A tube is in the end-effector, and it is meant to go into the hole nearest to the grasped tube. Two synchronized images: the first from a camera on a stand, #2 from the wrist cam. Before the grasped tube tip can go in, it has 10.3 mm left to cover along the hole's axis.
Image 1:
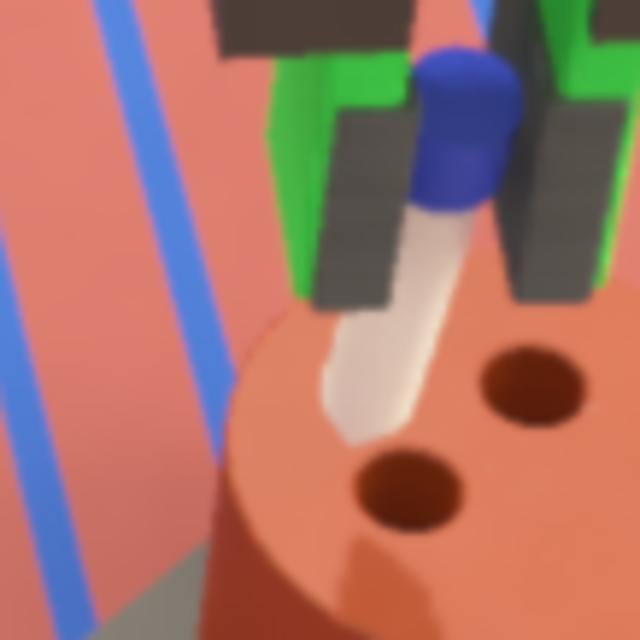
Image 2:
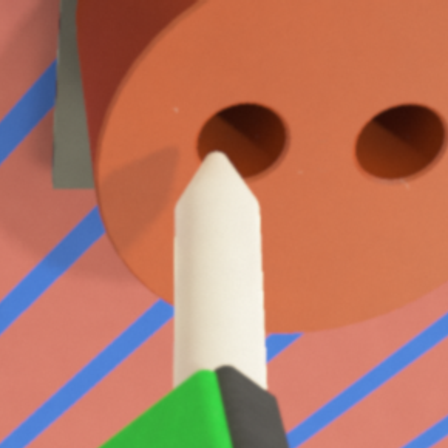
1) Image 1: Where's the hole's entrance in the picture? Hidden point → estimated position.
(408, 489)
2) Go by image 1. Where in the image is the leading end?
(354, 434)
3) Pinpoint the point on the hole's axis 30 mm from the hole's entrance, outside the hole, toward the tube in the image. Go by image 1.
(439, 316)
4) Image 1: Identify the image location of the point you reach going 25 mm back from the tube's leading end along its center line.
(389, 323)
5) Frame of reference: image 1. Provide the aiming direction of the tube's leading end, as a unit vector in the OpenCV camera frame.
[0.00, 0.50, 0.87]
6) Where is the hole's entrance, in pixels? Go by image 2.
(241, 144)
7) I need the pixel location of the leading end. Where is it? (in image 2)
(215, 159)
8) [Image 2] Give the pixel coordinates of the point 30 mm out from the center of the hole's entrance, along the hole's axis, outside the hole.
(279, 291)
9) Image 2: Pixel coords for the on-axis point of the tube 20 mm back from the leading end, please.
(217, 281)
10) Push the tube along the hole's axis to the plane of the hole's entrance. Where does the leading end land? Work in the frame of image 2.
(205, 113)
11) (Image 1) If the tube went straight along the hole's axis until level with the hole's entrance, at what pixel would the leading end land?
(344, 492)
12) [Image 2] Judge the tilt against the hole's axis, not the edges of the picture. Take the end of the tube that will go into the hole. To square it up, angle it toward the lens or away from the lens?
Away from the lens
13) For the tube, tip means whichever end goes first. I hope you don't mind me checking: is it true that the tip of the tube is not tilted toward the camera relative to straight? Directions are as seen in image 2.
No
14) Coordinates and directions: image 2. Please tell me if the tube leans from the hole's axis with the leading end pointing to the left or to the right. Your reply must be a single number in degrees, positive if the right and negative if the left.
8
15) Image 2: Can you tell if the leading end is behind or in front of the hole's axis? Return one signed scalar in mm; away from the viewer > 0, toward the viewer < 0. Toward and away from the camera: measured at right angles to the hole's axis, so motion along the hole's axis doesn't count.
-6.1
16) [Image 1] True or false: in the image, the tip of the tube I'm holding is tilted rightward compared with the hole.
False
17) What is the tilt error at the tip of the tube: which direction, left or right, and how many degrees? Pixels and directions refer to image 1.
Left, 4°
